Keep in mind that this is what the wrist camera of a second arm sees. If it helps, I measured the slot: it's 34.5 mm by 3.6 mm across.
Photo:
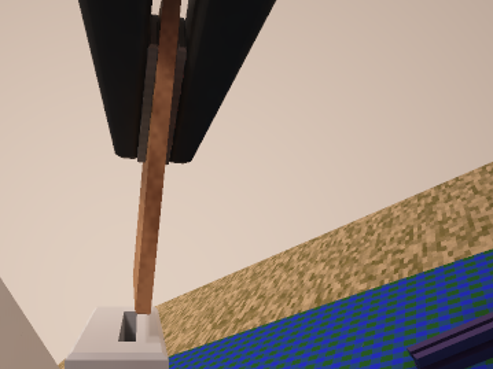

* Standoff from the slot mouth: 7.8 mm
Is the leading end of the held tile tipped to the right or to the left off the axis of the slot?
Left
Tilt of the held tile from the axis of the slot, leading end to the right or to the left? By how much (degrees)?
Left, 5 degrees
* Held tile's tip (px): (140, 293)
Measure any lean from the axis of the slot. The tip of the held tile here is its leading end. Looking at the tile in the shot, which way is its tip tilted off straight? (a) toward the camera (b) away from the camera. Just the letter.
b
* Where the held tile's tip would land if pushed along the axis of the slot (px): (140, 326)
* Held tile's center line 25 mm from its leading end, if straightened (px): (140, 182)
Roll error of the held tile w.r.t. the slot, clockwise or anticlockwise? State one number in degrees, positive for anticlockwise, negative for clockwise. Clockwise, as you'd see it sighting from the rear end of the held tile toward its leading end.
2
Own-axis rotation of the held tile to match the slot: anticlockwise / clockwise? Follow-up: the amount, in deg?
Clockwise, 2 degrees
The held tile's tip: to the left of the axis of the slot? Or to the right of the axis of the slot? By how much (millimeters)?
Right, 2.7 mm
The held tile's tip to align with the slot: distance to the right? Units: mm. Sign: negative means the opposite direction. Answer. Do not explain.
-2.7
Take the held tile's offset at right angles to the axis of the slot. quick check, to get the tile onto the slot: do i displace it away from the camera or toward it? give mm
away from the camera, 2.5 mm
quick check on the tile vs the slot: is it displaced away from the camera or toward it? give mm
toward the camera, 2.5 mm
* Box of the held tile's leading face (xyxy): [132, 276, 150, 315]
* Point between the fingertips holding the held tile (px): (153, 146)
